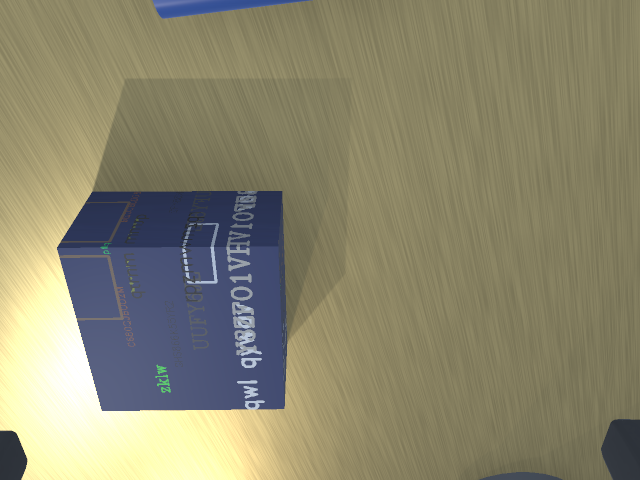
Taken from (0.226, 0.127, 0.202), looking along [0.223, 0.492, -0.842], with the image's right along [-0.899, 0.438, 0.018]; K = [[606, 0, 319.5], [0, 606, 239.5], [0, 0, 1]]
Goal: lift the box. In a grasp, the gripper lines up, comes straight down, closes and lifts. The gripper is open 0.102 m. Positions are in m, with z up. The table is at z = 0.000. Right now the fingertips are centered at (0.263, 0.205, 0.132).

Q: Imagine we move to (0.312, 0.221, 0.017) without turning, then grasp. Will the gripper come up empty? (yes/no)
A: no

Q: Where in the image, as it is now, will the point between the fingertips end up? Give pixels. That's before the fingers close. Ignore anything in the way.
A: (212, 249)

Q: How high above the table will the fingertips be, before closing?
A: 0.017 m

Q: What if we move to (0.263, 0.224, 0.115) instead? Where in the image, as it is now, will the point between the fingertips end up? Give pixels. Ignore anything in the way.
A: (354, 428)

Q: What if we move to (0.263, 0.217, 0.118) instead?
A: (341, 418)

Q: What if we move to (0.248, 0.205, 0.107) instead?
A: (381, 316)

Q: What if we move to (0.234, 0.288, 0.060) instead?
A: (502, 384)

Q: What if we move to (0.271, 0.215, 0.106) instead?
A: (301, 380)
